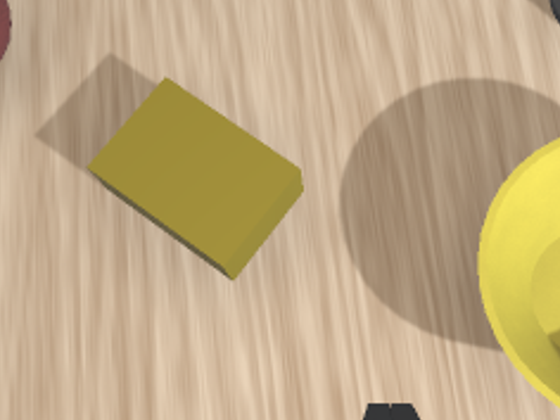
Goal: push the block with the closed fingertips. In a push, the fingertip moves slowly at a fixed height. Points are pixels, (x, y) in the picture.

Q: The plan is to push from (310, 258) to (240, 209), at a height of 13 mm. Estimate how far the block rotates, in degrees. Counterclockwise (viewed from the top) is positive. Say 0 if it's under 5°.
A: 0
